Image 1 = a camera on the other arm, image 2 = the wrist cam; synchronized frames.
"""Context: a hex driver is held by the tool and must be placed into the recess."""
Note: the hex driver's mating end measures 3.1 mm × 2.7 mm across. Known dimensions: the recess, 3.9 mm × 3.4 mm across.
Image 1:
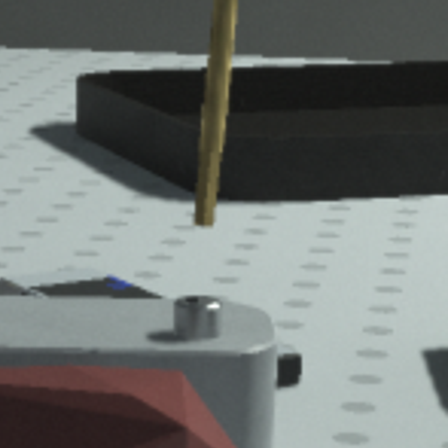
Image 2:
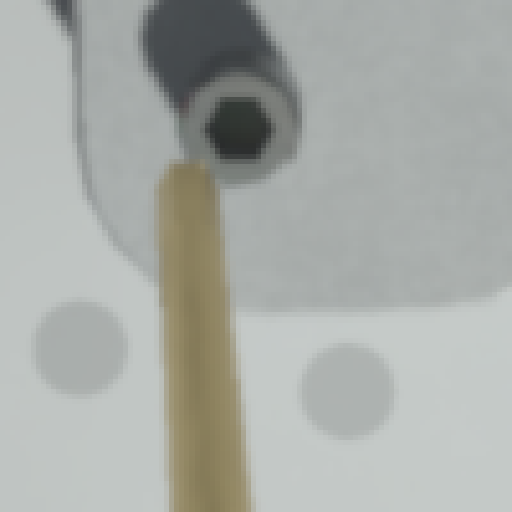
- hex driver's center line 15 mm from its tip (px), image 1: [214, 112]
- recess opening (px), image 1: [198, 300]
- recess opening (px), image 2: [239, 129]

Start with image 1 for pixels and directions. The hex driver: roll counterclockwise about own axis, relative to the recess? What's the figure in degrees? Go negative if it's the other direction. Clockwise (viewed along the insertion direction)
-1
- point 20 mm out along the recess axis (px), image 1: [203, 155]

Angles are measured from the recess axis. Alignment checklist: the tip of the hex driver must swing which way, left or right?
right

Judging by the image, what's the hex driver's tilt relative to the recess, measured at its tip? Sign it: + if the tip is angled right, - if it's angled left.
-3°

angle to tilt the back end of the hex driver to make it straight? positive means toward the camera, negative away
+5°
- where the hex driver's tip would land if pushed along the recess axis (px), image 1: [200, 304]
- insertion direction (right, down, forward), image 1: [-0.01, 0.94, 0.34]
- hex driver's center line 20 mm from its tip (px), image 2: [197, 330]
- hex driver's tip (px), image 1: [203, 225]
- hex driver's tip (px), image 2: [186, 187]

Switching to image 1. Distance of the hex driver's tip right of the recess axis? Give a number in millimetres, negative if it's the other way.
0.3
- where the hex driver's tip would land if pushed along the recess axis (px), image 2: [198, 135]

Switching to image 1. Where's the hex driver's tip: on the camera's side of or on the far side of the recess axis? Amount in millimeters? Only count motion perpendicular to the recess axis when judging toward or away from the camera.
2.2 mm to the camera's side

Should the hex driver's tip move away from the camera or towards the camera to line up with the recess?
away
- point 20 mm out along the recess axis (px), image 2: [222, 229]
